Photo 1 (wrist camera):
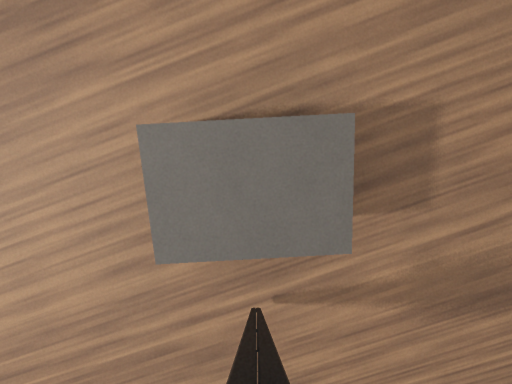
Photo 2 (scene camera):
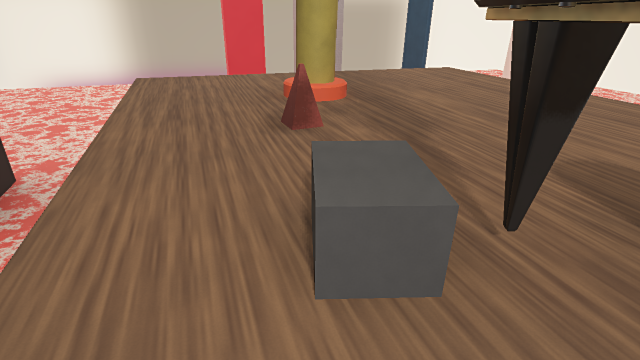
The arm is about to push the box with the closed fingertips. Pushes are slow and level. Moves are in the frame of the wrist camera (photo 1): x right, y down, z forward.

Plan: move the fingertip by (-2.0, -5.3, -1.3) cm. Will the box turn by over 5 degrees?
Yes.

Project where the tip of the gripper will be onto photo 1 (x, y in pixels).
(213, 209)

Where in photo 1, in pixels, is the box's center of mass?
(250, 181)

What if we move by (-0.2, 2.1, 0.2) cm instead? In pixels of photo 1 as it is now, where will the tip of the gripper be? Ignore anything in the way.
(252, 348)
